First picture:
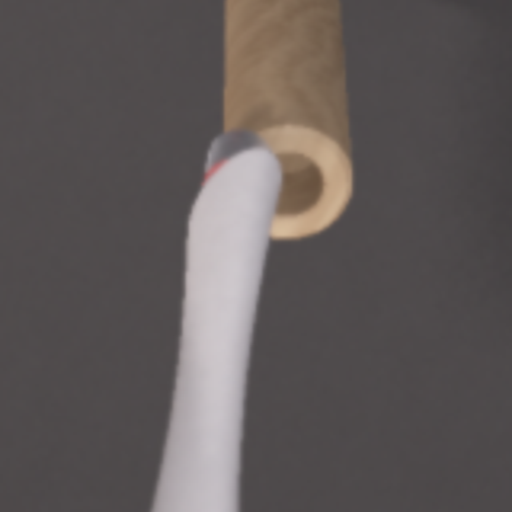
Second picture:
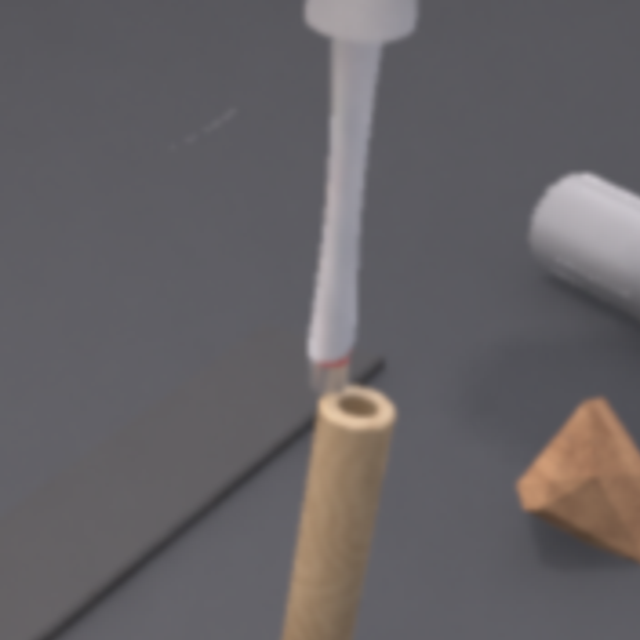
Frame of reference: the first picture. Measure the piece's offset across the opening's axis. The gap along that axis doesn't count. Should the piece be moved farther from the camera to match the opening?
Yes

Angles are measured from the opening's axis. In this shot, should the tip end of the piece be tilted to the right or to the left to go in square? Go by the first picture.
It should be tilted to the left.

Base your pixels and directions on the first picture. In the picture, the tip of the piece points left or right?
right

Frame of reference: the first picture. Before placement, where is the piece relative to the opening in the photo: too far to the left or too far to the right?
It's too far to the left.
